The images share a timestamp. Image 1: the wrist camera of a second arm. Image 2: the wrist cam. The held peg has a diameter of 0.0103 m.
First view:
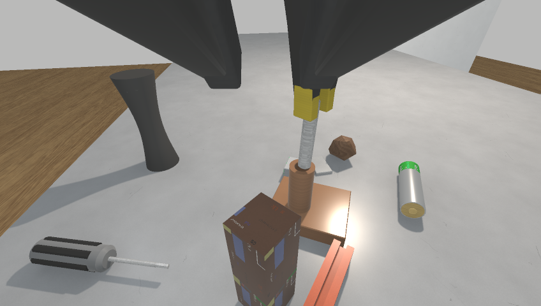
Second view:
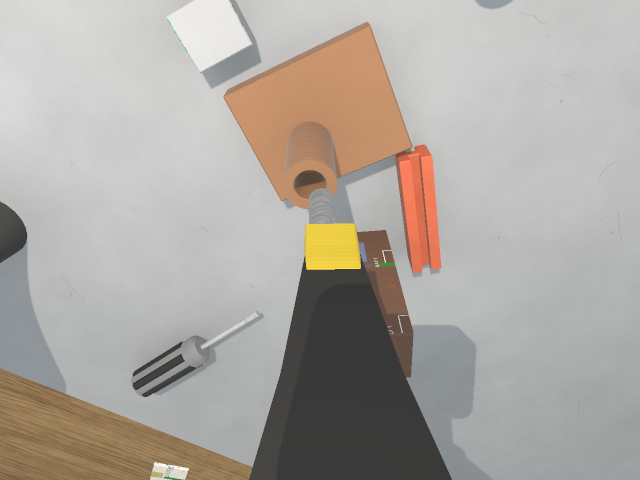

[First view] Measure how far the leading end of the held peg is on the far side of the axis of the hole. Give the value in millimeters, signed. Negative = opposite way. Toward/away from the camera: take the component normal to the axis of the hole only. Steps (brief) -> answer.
The first view: tip at (304, 166), hole at (302, 166)
The second view: tip at (321, 199), hole at (310, 185)
Let g be the gap along the axis, d the offset away from the first view's camera, and s the offset to the right in the first view
s ≈ 1.6 mm
In the first view it looks 0.2 mm out along the axis: 0.8 g + 0.6 d = 0.2
In the second view it looks 5.3 mm out along the axis: 0.44 g - 0.73 d - 0.52 s = 5.3
Solving: g = 4.5 mm, d = -5.7 mm
=> -5.7
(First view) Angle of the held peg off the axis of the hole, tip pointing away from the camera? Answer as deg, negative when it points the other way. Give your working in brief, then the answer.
If it were straight, the held peg would be seen about 53° from end-on
It's seen about 56° from end-on
Its rear end leans 56 - 53 = 3° farther from the camera, so its tip points closer to the camera
=> -3
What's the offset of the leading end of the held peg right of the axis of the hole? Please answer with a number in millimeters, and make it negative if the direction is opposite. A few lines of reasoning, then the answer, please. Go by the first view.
Tip at (304, 166), hole at (302, 166)
Gap along the axis ≈ 4.5 mm
Pushed straight in, it lands at (303, 170)
Its miss has a component of 1.9 px right
Scale that way ≈ 1.22 px/mm
Offset = 1.9 / 1.22 = 1.6 mm
=> 1.6
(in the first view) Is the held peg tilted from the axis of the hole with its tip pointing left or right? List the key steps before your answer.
Tip at (304, 166)
30 mm back along its center line: (308, 132)
If it were straight, that would be at (306, 133)
The difference has a component of 1.6 px right
At about 1.38 px/mm, that's 1.6 / 1.38 = 1.2 mm
Its rear end leans asin(1.2 / 30) = 2° that way, so its tip points left
=> left
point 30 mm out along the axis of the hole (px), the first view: (304, 135)
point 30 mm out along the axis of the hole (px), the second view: (310, 224)
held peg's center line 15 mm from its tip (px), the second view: (322, 216)
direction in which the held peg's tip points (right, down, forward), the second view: [-0.01, -0.49, 0.87]
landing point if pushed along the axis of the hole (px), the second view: (321, 194)
